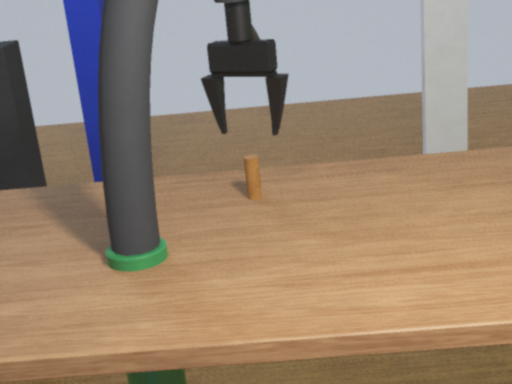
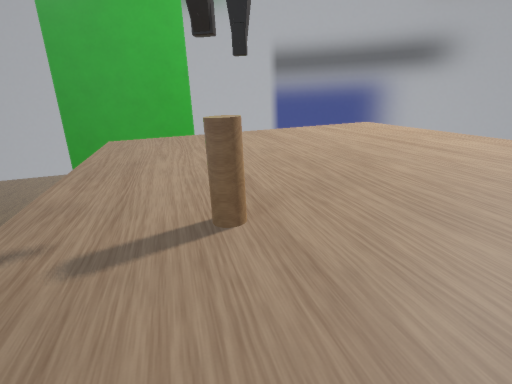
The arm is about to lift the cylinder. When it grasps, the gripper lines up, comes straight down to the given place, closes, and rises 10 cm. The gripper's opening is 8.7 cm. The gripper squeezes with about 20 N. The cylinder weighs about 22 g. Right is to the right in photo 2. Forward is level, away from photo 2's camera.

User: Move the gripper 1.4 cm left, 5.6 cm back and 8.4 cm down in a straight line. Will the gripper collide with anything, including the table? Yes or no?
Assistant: Yes
